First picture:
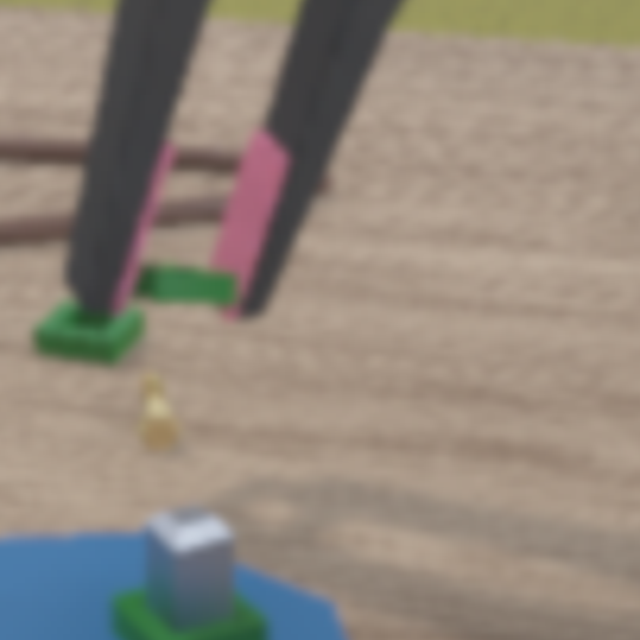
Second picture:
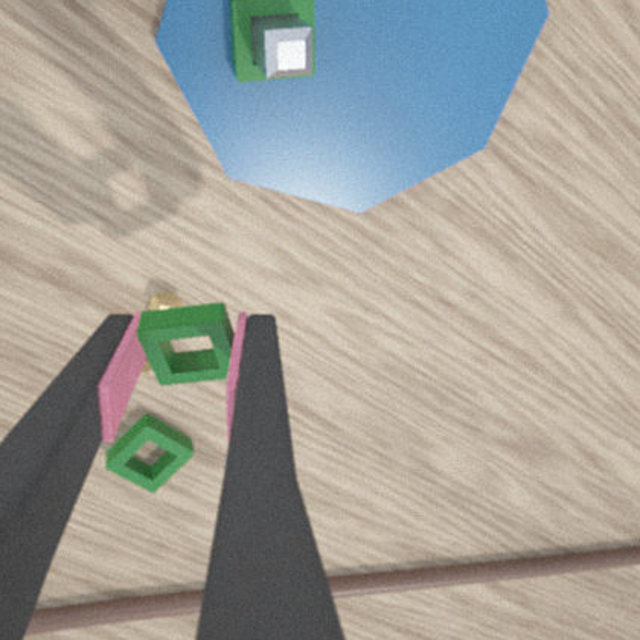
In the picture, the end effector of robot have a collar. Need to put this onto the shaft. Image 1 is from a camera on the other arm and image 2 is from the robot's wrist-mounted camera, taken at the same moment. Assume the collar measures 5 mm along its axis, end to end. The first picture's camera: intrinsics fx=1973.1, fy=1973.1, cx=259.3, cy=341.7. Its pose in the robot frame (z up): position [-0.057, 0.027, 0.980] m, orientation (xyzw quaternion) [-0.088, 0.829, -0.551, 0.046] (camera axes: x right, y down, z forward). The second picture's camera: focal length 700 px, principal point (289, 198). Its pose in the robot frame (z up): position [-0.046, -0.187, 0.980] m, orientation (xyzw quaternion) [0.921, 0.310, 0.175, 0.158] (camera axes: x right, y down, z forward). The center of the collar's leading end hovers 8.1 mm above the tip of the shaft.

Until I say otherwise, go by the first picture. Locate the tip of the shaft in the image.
(189, 515)

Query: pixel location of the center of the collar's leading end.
(164, 300)

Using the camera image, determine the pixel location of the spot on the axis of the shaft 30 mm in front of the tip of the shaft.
(191, 296)

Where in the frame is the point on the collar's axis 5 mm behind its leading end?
(167, 267)

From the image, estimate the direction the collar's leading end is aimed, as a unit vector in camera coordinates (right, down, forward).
[-0.09, 0.99, 0.07]

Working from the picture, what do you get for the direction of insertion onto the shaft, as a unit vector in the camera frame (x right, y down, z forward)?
[-0.02, 0.92, 0.39]

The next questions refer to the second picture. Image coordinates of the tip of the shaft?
(291, 55)

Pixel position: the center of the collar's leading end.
(192, 333)

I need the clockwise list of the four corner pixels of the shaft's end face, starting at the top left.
(277, 42), (304, 40), (304, 67), (278, 69)

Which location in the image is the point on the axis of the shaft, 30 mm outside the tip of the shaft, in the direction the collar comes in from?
(341, 103)

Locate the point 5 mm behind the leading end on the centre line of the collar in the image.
(189, 355)

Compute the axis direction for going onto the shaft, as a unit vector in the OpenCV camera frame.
[-0.22, -0.40, 0.89]

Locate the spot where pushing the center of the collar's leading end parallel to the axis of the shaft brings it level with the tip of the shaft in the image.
(188, 310)

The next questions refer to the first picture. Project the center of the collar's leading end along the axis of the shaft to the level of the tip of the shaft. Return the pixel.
(164, 349)

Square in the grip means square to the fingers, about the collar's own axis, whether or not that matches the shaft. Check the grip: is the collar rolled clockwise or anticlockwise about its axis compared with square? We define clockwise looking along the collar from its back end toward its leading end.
anticlockwise

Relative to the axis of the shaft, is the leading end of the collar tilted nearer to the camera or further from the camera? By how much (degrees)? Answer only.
19° nearer

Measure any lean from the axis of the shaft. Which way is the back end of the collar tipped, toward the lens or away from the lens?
Away from the lens

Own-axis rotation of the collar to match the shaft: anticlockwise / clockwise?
clockwise

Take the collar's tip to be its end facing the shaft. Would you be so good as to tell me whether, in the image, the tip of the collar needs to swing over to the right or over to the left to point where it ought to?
It needs to swing 5° over to the right.

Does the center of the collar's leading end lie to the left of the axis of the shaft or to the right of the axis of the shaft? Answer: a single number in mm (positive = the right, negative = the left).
-3.6

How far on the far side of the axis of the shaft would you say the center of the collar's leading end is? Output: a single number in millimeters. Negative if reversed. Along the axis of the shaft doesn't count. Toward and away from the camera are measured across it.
53.8

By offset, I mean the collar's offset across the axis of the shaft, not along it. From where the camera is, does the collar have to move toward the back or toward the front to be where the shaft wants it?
front

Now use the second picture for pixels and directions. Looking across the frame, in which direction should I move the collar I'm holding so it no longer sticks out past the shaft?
To the right.

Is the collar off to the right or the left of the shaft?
It's off to the left.
